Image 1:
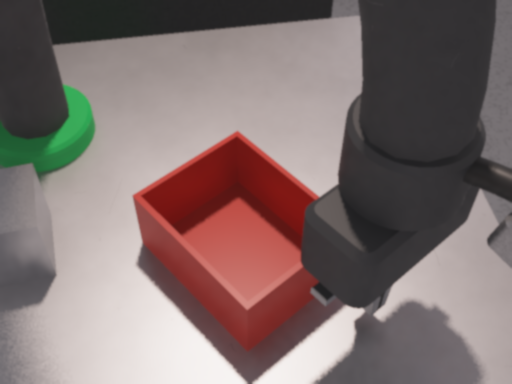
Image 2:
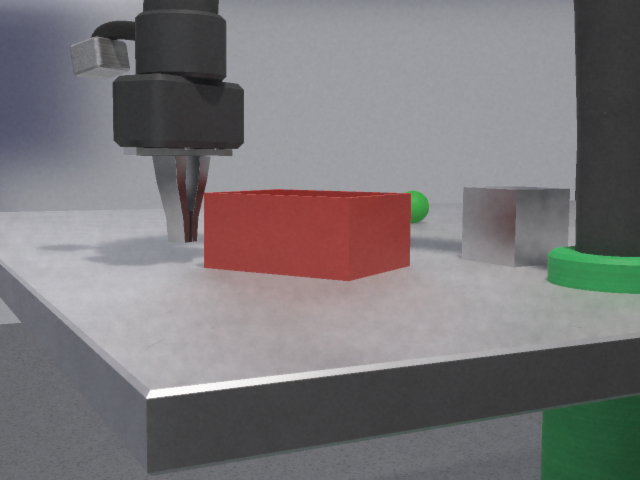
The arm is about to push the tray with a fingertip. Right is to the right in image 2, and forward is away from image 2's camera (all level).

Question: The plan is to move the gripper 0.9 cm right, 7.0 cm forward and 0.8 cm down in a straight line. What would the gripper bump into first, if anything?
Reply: Nothing
